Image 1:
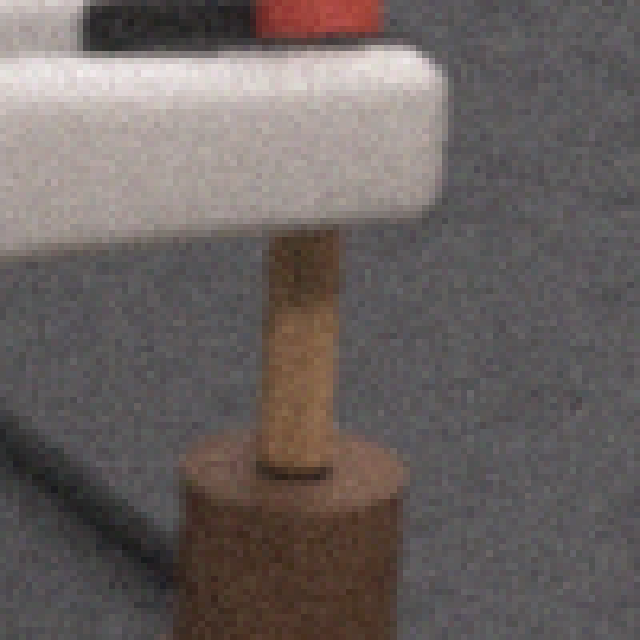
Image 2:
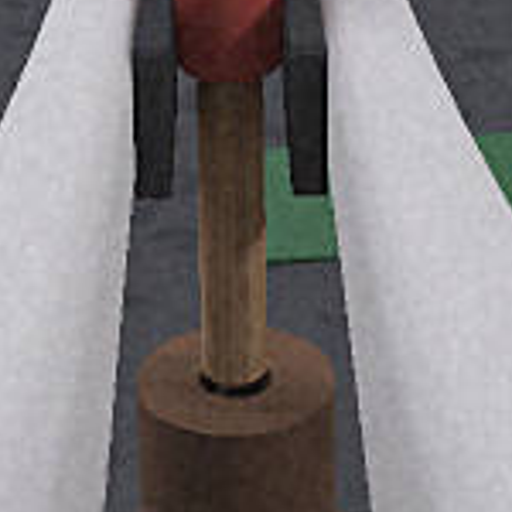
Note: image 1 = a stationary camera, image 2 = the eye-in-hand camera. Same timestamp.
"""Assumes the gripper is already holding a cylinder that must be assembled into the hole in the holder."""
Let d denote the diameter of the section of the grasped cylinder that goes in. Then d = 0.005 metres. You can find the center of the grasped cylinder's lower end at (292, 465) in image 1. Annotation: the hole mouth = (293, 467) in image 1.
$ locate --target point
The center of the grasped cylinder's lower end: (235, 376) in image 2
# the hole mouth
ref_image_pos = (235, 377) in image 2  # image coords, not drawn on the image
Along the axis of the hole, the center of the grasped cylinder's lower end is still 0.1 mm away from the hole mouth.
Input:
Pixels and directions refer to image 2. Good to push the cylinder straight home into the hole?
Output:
Yes. It's lined up and straight, so guide it straight in.
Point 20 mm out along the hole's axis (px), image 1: (309, 187)
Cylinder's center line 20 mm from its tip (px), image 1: (308, 185)
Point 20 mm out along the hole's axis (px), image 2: (231, 130)
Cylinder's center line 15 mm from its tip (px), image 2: (231, 192)
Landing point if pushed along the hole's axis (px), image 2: (235, 378)
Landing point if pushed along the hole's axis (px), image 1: (292, 467)
